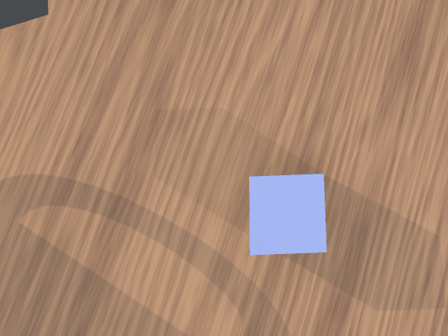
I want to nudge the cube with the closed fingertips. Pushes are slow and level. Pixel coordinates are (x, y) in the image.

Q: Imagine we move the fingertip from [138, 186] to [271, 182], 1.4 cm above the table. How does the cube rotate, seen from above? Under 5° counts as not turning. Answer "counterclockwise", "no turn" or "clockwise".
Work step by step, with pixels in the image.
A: In the image, it goes mostly right.
The center of mass is at [289, 210].
The push's line passes above the center of mass.
Pushing right, above the center of mass, turns it clockwise.
Answer: clockwise
